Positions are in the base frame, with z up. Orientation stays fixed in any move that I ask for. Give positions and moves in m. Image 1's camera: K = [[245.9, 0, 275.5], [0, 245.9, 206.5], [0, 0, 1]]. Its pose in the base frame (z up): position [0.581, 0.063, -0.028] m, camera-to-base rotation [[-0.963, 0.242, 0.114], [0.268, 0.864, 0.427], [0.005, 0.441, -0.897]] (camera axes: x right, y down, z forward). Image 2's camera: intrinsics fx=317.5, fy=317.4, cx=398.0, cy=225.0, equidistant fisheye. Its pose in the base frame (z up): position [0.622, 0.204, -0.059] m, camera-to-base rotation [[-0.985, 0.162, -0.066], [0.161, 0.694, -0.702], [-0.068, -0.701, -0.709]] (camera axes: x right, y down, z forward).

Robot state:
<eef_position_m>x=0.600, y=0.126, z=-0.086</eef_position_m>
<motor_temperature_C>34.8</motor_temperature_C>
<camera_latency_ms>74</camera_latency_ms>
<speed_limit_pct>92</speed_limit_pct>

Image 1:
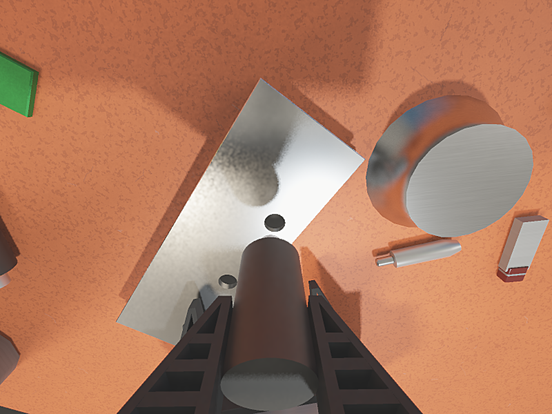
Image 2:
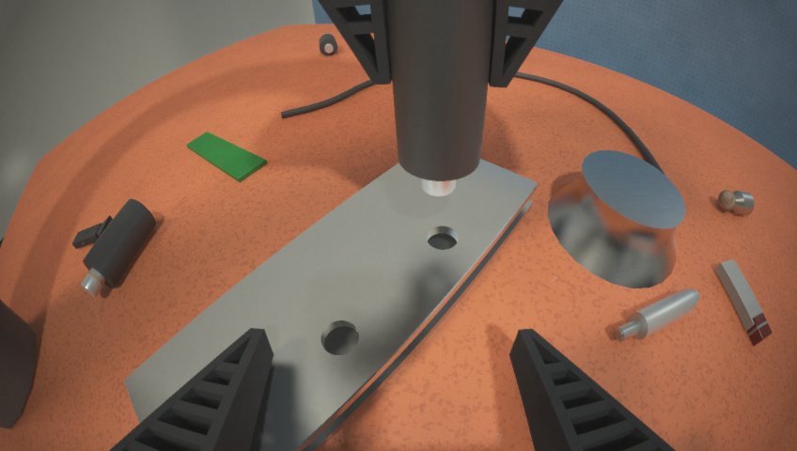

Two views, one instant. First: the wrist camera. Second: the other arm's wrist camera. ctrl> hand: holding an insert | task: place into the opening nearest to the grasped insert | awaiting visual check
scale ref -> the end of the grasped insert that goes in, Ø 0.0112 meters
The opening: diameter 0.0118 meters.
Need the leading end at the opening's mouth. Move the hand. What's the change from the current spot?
x=-0.001, y=0.002, z=-0.023
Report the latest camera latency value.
74 ms
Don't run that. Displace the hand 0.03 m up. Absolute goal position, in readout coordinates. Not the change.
x=0.600, y=0.126, z=-0.056
